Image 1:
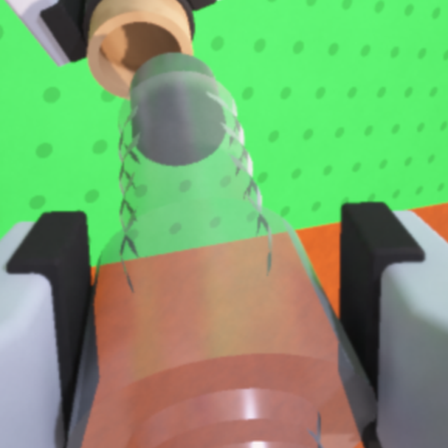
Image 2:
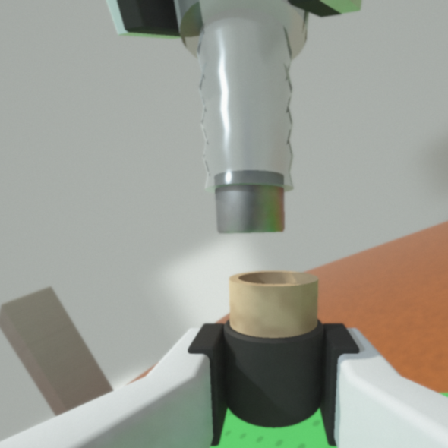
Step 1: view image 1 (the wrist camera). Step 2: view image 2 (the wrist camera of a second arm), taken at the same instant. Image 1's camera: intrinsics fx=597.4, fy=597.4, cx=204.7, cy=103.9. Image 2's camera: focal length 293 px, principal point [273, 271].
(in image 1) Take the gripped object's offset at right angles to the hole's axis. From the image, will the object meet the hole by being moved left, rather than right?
Yes
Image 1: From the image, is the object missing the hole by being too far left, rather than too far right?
No
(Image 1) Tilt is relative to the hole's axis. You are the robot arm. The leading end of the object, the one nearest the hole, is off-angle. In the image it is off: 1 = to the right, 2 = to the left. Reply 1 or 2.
2
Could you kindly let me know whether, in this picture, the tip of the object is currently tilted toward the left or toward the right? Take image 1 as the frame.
The tip is tilted toward the left.
